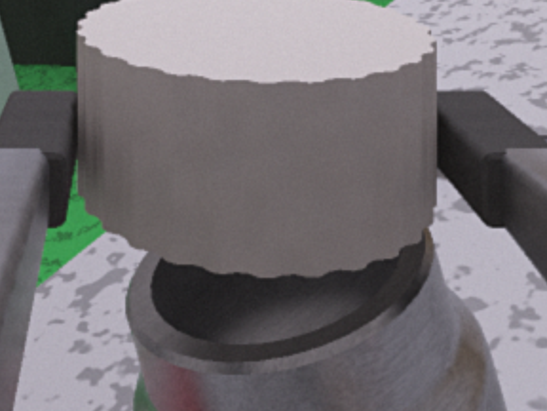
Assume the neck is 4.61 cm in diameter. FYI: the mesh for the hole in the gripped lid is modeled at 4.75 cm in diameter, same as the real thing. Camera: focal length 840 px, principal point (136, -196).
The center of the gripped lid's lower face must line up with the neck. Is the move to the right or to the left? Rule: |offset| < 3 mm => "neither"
neither
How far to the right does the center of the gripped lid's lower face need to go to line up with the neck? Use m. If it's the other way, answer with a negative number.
0.0000
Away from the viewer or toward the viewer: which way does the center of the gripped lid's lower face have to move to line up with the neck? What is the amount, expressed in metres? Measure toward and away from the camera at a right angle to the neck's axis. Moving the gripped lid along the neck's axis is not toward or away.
Toward, 0.0002 m
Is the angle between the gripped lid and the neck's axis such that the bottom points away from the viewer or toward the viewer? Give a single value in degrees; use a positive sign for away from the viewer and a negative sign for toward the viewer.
0
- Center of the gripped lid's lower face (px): (251, 179)
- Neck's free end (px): (273, 255)
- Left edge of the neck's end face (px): (129, 295)
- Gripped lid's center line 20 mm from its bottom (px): (251, 45)
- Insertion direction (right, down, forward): [0.27, 0.96, 0.00]
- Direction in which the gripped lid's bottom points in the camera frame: [0.00, 1.00, 0.00]
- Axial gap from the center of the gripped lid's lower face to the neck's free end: 0.0115 m
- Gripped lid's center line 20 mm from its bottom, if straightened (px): (214, 49)
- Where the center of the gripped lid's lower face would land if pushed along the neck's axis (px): (272, 255)
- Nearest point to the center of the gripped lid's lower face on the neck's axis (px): (251, 180)
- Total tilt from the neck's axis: 16°
